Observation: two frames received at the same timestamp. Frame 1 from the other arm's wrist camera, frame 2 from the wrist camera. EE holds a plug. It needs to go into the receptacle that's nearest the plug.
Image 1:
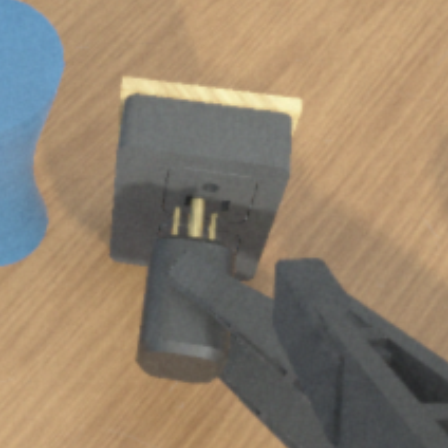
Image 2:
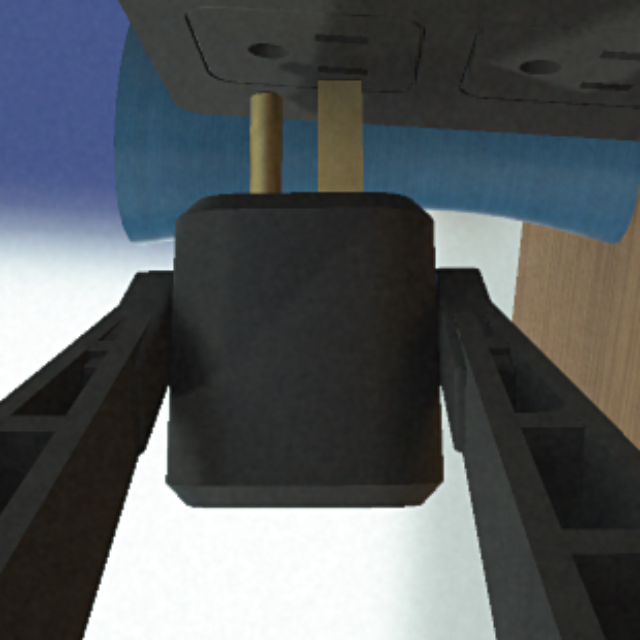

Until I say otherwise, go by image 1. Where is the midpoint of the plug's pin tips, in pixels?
[196, 207]
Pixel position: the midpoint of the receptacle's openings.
[208, 196]
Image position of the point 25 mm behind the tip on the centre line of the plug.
[189, 274]
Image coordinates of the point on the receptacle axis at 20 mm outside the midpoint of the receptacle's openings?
[203, 246]
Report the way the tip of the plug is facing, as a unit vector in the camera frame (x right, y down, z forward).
[0.18, -0.86, 0.48]
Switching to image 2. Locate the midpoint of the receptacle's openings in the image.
[307, 53]
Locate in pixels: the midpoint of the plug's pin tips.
[305, 94]
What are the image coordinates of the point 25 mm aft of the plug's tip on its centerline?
[306, 260]
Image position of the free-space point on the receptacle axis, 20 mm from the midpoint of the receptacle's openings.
[296, 184]
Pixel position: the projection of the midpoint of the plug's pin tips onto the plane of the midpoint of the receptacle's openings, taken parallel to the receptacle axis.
[308, 62]
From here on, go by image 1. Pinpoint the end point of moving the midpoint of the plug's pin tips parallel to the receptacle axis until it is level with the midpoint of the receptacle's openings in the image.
[198, 194]
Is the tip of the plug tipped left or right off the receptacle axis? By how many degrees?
0.2° right
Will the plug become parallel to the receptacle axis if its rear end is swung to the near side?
Yes
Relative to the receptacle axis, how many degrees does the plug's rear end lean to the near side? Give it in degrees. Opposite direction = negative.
-4.6
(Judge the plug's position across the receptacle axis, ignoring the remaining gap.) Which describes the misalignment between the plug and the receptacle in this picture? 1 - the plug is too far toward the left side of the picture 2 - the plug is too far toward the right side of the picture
1
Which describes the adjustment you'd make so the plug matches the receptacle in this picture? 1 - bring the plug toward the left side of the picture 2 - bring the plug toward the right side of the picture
2
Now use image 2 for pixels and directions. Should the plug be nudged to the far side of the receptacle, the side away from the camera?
No
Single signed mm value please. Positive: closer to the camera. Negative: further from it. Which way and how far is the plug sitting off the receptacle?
-3.6
